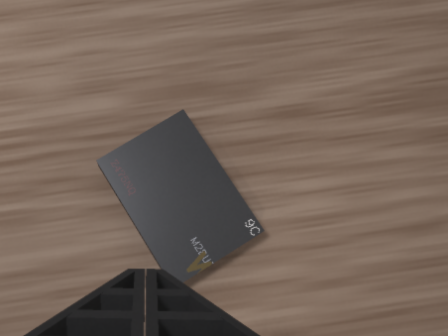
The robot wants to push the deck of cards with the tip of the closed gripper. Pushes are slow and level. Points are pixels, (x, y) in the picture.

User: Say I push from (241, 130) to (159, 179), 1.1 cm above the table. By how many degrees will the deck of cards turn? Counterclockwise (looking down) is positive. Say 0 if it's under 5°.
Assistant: 36
